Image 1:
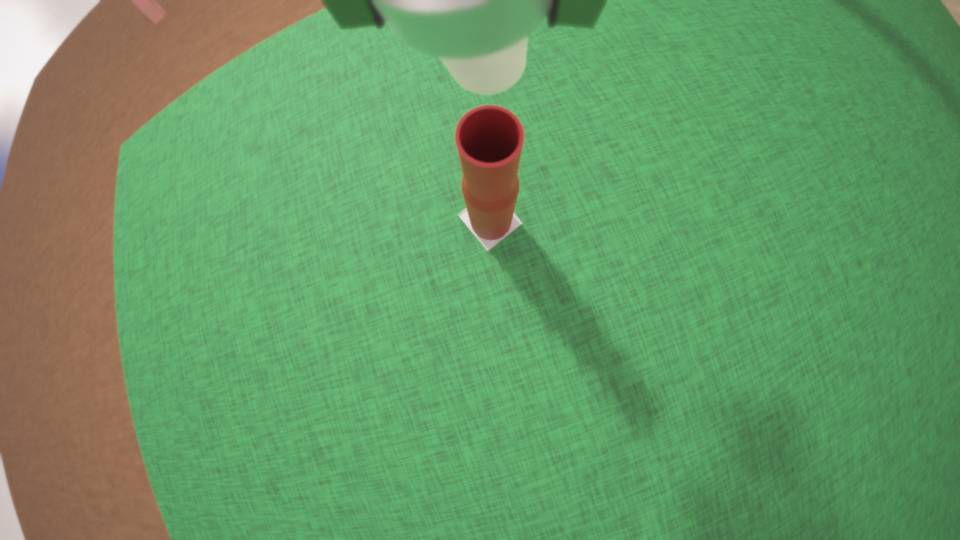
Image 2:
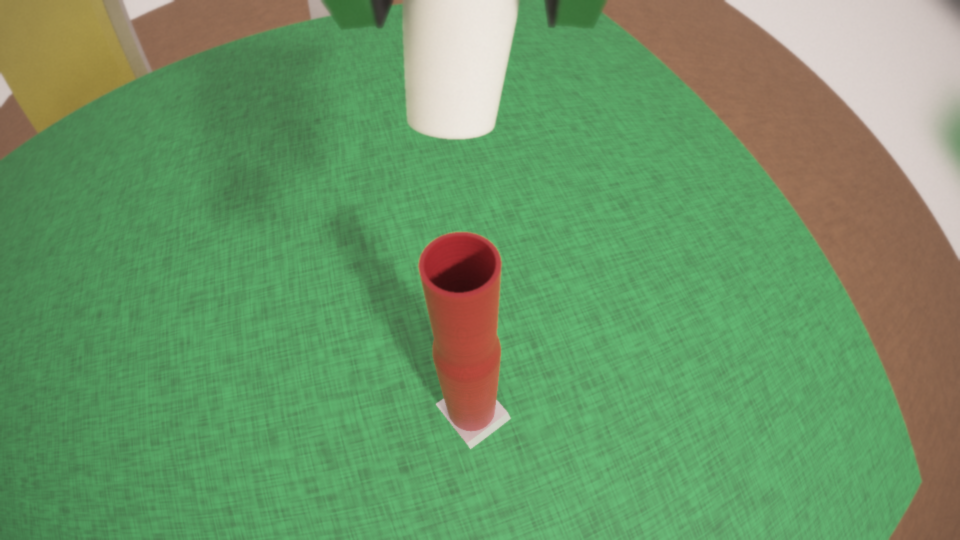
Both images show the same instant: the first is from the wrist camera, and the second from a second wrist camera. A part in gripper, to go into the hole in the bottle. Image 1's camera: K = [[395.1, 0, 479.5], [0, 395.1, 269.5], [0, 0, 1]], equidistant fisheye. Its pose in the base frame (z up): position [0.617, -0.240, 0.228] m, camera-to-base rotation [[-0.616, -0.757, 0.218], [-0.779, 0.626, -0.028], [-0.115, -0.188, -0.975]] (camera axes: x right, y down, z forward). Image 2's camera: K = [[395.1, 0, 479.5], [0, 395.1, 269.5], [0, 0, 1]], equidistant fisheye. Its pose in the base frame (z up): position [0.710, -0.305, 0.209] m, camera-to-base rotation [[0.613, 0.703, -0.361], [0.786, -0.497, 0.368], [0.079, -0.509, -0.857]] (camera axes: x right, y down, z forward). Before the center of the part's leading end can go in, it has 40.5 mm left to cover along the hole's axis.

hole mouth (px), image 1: [489, 134]
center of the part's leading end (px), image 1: [487, 60]
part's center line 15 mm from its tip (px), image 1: [477, 24]
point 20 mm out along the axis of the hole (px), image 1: [488, 103]
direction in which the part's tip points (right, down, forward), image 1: [0.13, -0.06, 0.99]
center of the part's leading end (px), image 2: [451, 119]
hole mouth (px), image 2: [459, 262]
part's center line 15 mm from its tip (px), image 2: [457, 39]
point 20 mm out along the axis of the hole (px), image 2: [455, 204]
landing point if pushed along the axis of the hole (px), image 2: [460, 259]
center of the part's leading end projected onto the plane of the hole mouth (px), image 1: [489, 137]

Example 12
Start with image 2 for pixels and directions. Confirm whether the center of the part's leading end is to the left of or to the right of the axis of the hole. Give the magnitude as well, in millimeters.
0 mm

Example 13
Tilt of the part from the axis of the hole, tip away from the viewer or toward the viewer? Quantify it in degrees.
8° toward

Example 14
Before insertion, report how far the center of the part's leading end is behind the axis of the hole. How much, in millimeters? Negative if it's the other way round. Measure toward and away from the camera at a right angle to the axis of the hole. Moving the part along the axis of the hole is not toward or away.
1

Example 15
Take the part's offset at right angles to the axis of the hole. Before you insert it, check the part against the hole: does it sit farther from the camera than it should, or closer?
Farther

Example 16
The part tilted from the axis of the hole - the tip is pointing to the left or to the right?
left

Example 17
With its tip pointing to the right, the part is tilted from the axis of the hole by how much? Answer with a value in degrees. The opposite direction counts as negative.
-7
